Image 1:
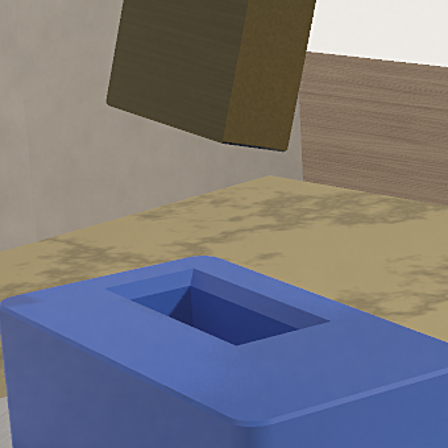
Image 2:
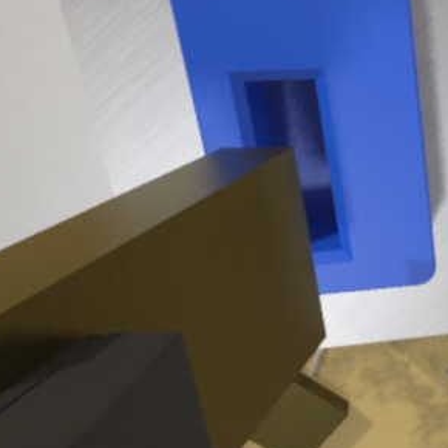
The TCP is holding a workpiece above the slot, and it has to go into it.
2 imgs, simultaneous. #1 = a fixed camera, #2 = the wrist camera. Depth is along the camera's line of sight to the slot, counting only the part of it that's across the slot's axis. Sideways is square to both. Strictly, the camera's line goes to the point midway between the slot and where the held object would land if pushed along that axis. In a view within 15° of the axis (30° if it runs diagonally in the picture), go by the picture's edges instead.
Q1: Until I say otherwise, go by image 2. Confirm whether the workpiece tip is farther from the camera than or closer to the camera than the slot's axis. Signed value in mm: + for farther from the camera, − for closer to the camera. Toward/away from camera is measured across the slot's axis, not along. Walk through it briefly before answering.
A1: Image 2: tip at (277, 246), slot at (294, 173)
Image 1: tip at (193, 128), slot at (213, 304)
Let g be the gap along the axis, d the offset away from image 2's camera, and s the offset to the right in image 2
s ≈ 0.5 mm
In image 2 it looks 12.1 mm out along the axis: 0.26 g + 0.96 d - 0.01 s = 12.1
In image 1 it looks 25.7 mm out along the axis: 0.96 g + 0.29 d - 0.04 s = 25.7
Solving: g = 25.0 mm, d = 5.8 mm
=> 5.8

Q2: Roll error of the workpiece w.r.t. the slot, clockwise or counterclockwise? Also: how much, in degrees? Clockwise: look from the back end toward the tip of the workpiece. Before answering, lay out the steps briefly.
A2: Across its tip, its midline runs from (258, 146) to (295, 335)
Matched to the slot, that would run from (259, 146) to (294, 335)
So it's rolled about 1° counterclockwise
=> 1° counterclockwise

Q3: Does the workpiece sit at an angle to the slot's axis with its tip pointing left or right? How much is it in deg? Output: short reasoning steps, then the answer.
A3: Tip at (277, 246)
30 mm back along its center line: (188, 321)
If it were straight, that would be at (256, 324)
The difference has a component of 66.2 px left
At about 8.6 px/mm, that's 66.2 / 8.6 = 7.7 mm
Its back end leans asin(7.7 / 30) = 15° that way, so its tip points right
=> 15° right
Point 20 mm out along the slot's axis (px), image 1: (204, 171)
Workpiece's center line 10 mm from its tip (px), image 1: (205, 59)
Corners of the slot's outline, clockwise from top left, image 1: (121, 288), (189, 273), (311, 321), (240, 339)
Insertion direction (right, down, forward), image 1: [0.03, 0.94, 0.34]
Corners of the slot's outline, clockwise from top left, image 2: (242, 83), (314, 80), (341, 253), (276, 259)
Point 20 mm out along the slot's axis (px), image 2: (285, 204)
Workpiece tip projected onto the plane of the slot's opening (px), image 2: (289, 201)
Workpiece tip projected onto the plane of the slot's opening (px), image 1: (204, 294)

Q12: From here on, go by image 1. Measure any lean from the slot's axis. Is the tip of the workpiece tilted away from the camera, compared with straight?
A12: No

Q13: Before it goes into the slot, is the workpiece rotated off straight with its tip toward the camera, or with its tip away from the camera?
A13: It's rotated with its tip toward the camera.
